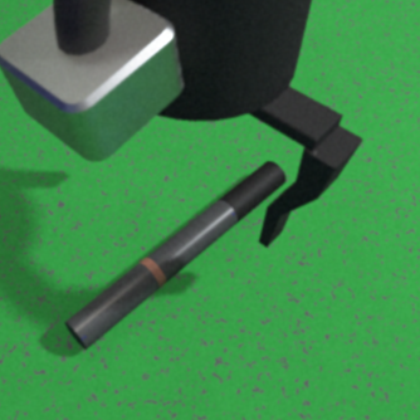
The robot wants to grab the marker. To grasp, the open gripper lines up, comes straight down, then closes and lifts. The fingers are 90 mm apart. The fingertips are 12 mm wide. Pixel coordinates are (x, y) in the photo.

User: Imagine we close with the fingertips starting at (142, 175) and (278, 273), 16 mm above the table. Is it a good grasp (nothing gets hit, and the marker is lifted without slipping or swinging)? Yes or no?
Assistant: No
